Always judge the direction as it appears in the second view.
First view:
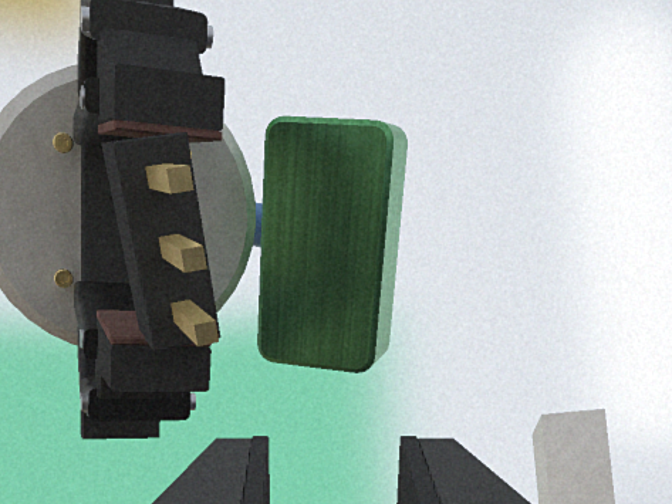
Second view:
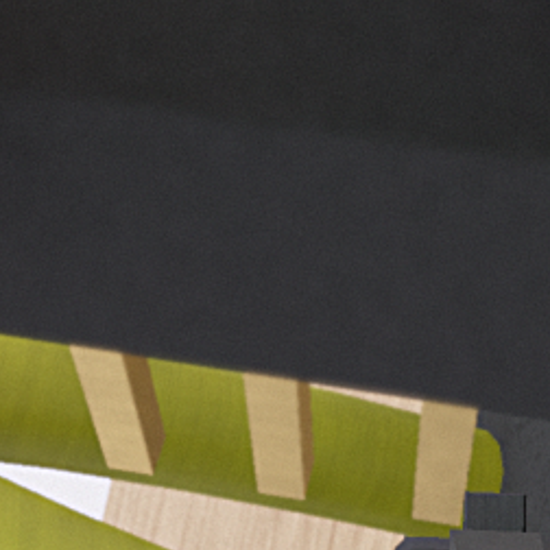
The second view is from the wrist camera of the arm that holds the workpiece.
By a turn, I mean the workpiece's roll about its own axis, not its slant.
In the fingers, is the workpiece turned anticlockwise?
no

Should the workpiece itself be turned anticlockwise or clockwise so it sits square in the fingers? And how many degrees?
13° anticlockwise
